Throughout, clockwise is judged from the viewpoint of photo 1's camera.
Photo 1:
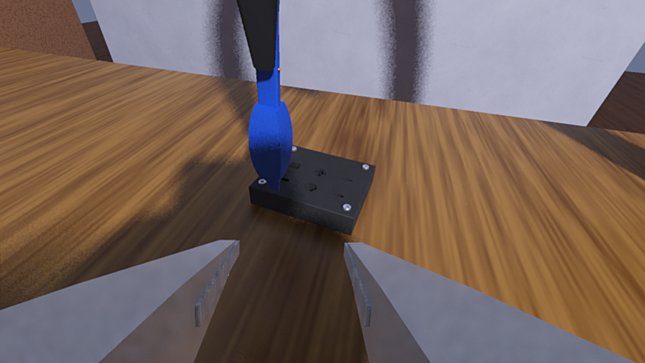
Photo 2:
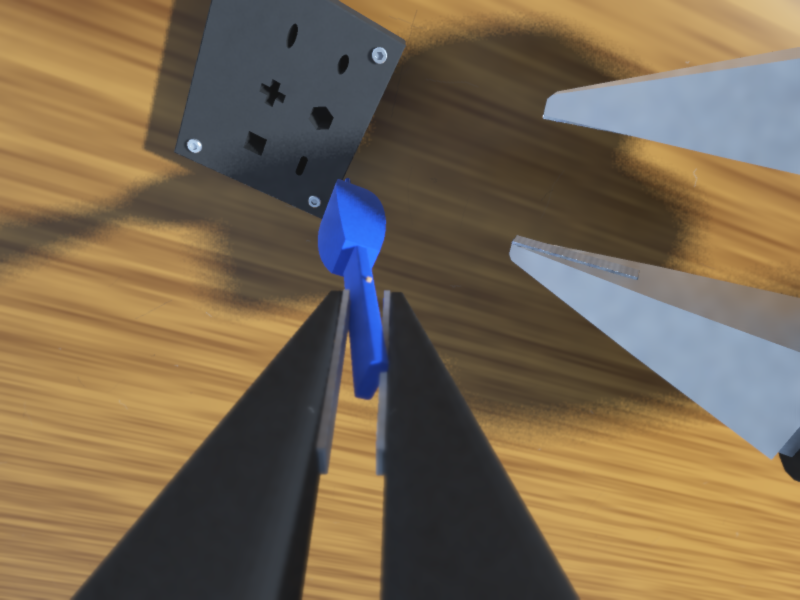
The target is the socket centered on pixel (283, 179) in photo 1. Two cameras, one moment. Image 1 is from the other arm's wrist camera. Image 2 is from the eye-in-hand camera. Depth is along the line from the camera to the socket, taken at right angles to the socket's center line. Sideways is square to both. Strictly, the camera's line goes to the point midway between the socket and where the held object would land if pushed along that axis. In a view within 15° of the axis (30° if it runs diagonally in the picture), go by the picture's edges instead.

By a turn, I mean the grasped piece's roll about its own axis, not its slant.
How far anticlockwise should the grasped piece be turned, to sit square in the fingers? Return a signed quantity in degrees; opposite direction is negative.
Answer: 23

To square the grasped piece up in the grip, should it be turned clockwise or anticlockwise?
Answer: anticlockwise
